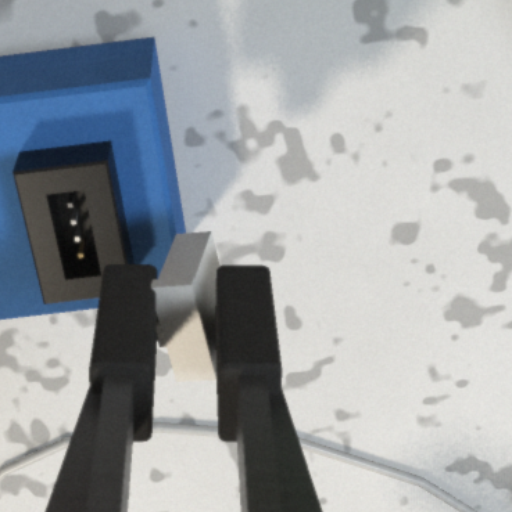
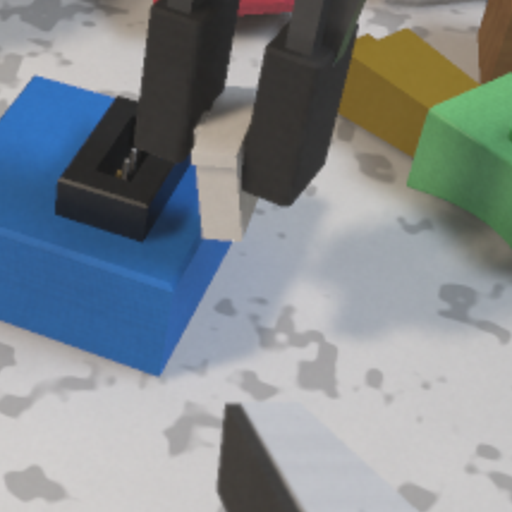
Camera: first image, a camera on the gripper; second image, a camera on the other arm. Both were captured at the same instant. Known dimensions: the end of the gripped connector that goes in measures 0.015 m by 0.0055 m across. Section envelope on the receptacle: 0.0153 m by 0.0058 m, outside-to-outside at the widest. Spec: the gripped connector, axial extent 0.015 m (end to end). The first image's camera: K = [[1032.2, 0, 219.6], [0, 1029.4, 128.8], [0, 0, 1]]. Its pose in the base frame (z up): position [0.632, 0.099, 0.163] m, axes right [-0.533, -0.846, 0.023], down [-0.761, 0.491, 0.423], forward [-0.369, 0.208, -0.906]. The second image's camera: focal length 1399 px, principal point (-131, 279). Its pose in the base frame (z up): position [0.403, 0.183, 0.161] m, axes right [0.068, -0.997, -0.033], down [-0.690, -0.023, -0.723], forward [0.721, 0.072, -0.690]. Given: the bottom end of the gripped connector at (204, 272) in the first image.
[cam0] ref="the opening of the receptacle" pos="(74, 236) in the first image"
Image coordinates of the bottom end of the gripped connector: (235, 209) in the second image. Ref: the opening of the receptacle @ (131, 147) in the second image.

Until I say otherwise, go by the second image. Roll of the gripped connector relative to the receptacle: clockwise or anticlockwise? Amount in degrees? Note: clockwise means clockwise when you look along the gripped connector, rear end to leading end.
5° anticlockwise

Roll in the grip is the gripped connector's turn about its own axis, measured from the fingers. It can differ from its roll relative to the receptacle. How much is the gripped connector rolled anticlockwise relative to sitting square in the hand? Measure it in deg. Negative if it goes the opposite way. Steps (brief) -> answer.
Across its leading end, its midline runs from (216, 207) to (254, 210)
Square in the fingers, that would run from (217, 205) to (253, 213)
So it's rolled about 13° anticlockwise
Final answer: 13

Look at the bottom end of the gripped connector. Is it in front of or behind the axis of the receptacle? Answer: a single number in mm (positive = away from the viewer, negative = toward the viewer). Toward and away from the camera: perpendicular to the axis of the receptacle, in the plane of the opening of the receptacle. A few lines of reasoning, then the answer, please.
The second image: leading end at (235, 209), receptacle at (131, 147)
The first image: leading end at (204, 272), receptacle at (74, 236)
Let g be the gap along the axis, d the offset away from the second image's camera, and s the offset to the right in the second image
s ≈ 16.1 mm
In the second image it looks -7.2 mm out along the axis: 0.79 g + 0.61 d - 0.03 s = -7.2
In the first image it looks 1.9 mm out along the axis: 0.52 g - 0.7 d - 0.48 s = 1.9
Solving: g = 1.3 mm, d = -12.8 mm
Final answer: -12.8

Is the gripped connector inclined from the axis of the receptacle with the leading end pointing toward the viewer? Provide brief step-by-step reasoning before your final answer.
If it were straight, the gripped connector would be seen about 50° from end-on
It's seen about 53° from end-on
Its rear end leans 53 - 50 = 3° away from the viewer, so its leading end points toward the viewer
Final answer: Yes

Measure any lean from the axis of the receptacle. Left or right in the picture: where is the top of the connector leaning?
Left

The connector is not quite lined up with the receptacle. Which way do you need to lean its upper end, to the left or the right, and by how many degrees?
To the right, 12°

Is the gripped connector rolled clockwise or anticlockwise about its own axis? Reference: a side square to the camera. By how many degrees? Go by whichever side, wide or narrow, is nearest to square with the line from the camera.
16° clockwise

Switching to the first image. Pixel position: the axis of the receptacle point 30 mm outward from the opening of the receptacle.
(49, 359)

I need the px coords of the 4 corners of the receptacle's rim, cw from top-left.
(45, 194), (84, 189), (101, 275), (65, 280)

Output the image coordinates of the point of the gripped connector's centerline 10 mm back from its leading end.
(191, 312)

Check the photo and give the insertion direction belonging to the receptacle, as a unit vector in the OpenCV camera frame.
[-0.02, -0.42, 0.91]

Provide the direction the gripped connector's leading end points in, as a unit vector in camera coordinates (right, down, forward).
[0.18, -0.45, 0.88]

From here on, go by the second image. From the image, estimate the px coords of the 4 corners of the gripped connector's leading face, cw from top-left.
(228, 177), (266, 179), (242, 243), (202, 239)

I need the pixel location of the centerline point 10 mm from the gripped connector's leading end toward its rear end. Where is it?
(230, 151)

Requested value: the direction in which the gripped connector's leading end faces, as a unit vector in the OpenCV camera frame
[0.22, 0.77, 0.60]

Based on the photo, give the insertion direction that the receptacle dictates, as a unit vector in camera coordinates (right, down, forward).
[0.03, 0.72, 0.69]

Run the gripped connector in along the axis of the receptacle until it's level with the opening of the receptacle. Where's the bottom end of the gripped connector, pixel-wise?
(233, 216)

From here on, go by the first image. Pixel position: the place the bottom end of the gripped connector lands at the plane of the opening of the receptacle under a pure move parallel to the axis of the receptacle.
(204, 267)

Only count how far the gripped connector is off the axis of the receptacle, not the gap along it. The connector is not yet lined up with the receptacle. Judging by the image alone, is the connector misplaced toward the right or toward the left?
Toward the right

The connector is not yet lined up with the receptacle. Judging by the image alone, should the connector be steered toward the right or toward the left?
Toward the left
